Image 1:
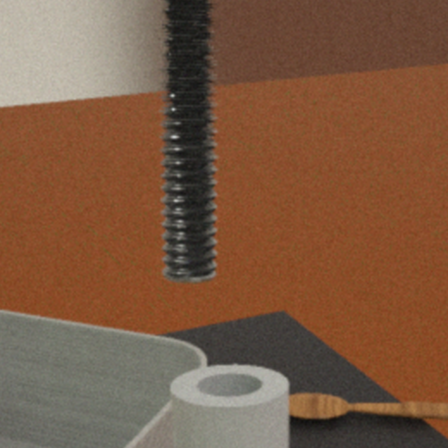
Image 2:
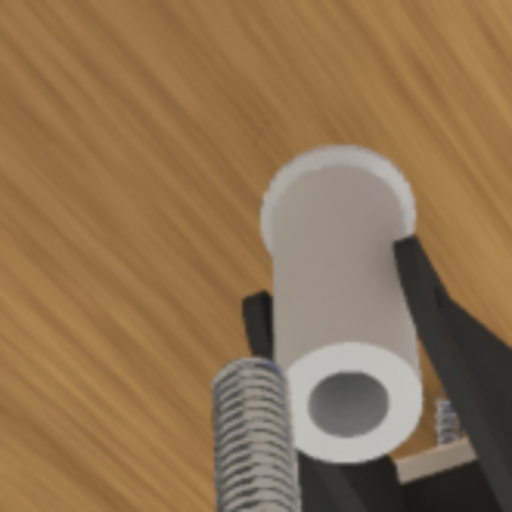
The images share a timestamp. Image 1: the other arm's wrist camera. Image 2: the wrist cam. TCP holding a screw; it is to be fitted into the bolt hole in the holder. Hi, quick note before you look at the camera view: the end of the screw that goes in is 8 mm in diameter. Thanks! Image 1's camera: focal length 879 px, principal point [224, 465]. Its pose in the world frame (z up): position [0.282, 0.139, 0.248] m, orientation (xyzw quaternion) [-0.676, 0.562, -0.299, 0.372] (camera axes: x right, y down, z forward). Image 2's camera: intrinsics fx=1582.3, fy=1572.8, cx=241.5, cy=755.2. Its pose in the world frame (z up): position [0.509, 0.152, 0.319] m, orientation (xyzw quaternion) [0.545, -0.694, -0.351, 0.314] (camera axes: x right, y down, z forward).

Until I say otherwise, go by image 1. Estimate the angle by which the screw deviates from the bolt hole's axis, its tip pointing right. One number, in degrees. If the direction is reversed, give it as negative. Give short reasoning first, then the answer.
Tip at [189, 277]
30 mm back along its center line: [188, 48]
If it were straight, that would be at [179, 48]
The difference has a component of 9.0 px right
At about 7.69 px/mm, that's 9.0 / 7.69 = 1.2 mm
Its back end leans asin(1.2 / 30) = 2° that way, so its tip points left
So: -2

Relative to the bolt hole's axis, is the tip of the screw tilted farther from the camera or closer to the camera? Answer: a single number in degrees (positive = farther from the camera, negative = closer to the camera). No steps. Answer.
0

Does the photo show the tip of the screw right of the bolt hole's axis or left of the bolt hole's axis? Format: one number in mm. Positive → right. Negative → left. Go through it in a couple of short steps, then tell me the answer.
Tip at [189, 277], bolt hole at [229, 384]
Gap along the axis ≈ 11.4 mm
Pushed straight in, it lands at [193, 352]
Its miss has a component of 35.1 px left
Scale that way ≈ 6.97 px/mm
Offset = 35.1 / 6.97 = 5.0 mm
So: -5.0

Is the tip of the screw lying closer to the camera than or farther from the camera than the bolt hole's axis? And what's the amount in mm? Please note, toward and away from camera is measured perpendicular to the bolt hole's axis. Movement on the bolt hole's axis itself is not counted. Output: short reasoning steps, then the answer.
Image 1: tip at [189, 277], bolt hole at [229, 384]
Image 2: tip at [251, 387], bolt hole at [348, 405]
Let g be the gap along the axis, d the offset away from image 1's camera, and s the offset to the right in image 1
s ≈ -5.0 mm
In image 1 it looks 15.7 mm out along the axis: 0.94 g + 0.35 d + 0.01 s = 15.7
In image 2 it looks -2.4 mm out along the axis: 0.61 g - 0.75 d - 0.26 s = -2.4
Solving: g = 11.5 mm, d = 14.2 mm
So: 14.2 mm farther

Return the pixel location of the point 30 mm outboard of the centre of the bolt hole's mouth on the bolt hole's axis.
[223, 152]

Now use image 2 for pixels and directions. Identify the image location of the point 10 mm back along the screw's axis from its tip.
[254, 450]

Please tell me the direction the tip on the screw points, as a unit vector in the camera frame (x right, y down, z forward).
[-0.03, -0.76, 0.65]

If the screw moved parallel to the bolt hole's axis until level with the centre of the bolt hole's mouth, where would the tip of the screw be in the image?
[251, 319]
